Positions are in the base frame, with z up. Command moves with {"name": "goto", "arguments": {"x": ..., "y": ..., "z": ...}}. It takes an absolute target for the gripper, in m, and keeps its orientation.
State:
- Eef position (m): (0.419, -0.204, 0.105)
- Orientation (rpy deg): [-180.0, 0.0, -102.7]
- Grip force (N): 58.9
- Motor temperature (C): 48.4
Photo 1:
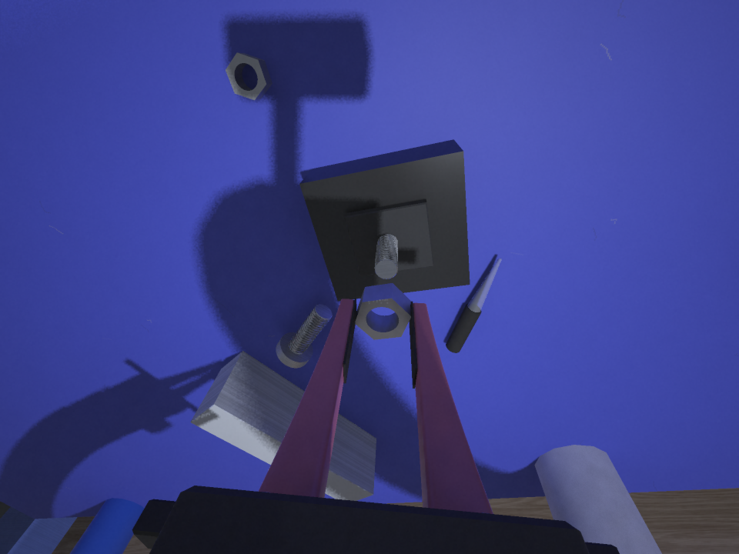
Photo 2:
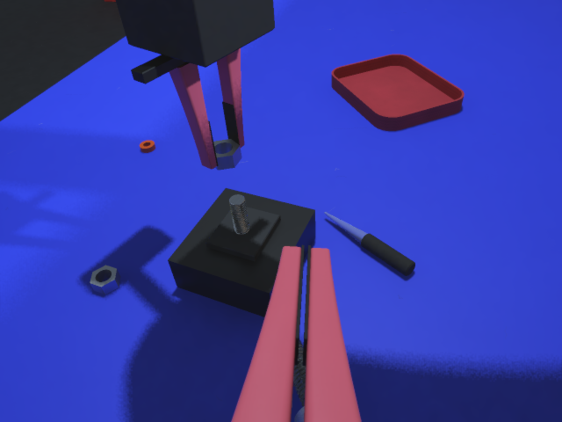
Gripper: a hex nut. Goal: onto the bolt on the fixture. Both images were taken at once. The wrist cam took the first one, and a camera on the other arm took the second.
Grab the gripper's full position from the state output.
(0.419, -0.204, 0.105)

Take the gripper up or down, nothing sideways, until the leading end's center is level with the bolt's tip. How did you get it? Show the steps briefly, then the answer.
Now at (0.419, -0.204, 0.105)
Move by (0.000, 0.000, -0.033)
x: 0.419 + 0.000 = 0.419
y: -0.204 + 0.000 = -0.204
z: 0.105 - 0.033 = 0.072
Answer: {"name": "goto", "arguments": {"x": 0.419, "y": -0.204, "z": 0.072}}
